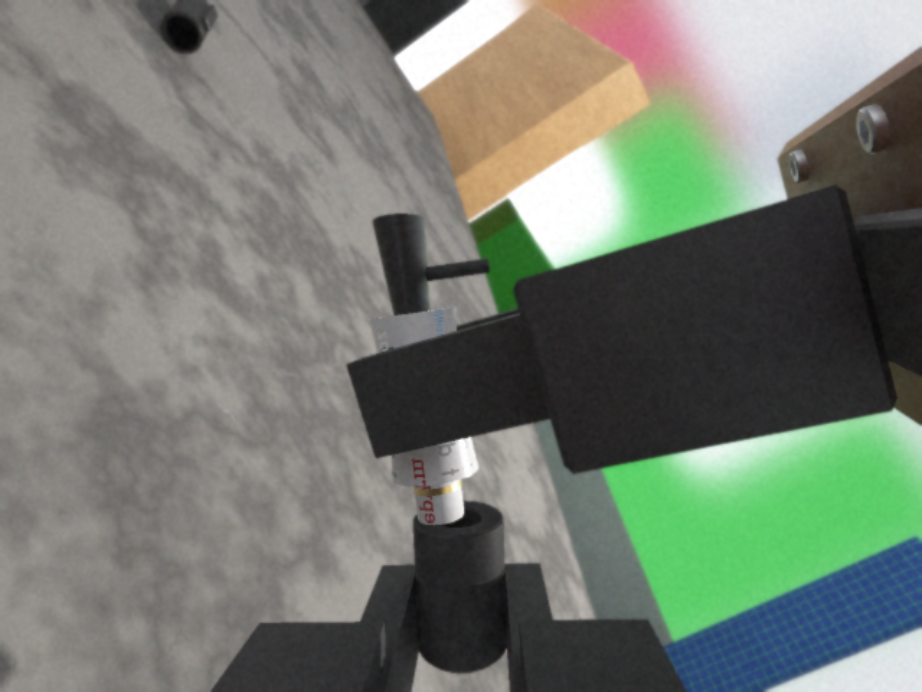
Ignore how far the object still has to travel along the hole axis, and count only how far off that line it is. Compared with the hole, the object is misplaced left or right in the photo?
Left
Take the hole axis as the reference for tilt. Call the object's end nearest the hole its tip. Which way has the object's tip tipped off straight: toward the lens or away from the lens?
Toward the lens, by 4°.
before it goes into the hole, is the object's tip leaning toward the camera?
yes
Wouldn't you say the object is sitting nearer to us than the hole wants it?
Yes
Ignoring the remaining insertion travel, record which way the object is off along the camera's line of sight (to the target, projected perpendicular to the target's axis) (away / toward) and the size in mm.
Toward, 1 mm
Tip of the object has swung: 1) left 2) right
2
